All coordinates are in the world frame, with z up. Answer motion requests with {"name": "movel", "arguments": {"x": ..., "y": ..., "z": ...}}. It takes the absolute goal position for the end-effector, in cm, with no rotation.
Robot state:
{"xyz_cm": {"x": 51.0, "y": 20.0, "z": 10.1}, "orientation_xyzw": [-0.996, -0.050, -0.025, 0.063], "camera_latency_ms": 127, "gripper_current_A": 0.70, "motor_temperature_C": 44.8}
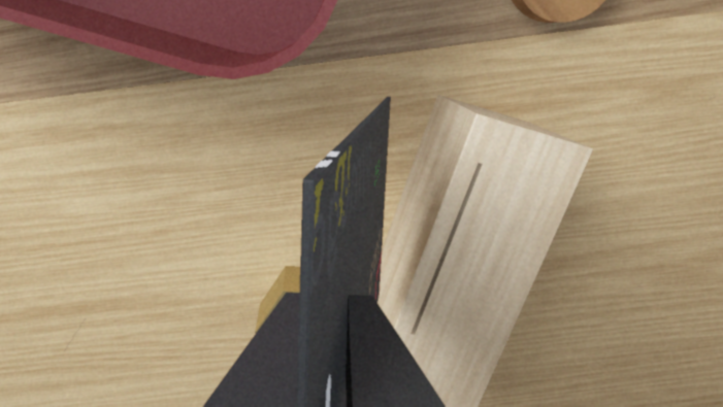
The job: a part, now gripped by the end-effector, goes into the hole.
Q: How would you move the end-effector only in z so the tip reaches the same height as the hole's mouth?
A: {"name": "movel", "arguments": {"x": 51.0, "y": 20.0, "z": 9.8}}

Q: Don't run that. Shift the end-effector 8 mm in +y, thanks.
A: {"name": "movel", "arguments": {"x": 51.0, "y": 20.8, "z": 10.1}}
